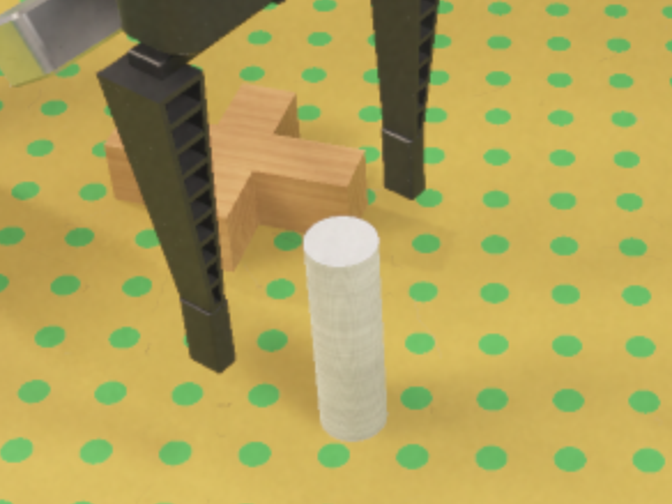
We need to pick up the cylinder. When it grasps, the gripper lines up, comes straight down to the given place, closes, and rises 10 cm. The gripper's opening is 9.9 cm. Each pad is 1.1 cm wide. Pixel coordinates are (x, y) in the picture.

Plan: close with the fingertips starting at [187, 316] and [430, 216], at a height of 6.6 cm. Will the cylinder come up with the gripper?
No.
